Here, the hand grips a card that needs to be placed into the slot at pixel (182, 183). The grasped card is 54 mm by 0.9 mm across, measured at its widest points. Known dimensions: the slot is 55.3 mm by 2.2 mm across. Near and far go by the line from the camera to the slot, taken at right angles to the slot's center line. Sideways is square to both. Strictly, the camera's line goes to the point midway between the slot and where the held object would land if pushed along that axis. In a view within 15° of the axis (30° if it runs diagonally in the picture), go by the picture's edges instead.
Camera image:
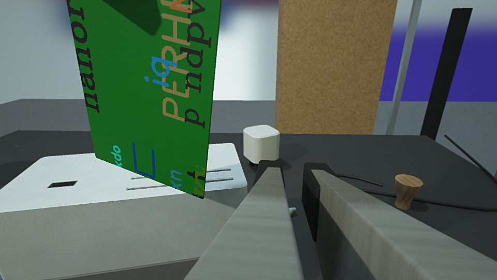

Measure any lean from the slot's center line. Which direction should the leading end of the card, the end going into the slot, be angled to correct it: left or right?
right

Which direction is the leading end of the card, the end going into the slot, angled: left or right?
left

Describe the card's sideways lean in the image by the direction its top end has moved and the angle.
Right, 5°

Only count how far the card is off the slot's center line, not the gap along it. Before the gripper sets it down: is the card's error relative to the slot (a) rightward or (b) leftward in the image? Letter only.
b

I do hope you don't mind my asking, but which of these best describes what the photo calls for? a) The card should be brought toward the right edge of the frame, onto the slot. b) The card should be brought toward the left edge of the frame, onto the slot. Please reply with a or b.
a

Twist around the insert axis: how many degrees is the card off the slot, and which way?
29°, clockwise

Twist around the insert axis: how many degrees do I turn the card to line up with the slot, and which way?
29°, counterclockwise

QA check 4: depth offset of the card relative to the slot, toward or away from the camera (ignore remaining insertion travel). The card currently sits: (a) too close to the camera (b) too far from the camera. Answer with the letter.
a

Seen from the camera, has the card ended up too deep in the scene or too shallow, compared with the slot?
Too shallow

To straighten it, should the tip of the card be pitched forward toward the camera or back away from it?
The tip should be pitched forward toward the camera.

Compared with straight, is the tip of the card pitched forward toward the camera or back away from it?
The tip is pitched back away from the camera.
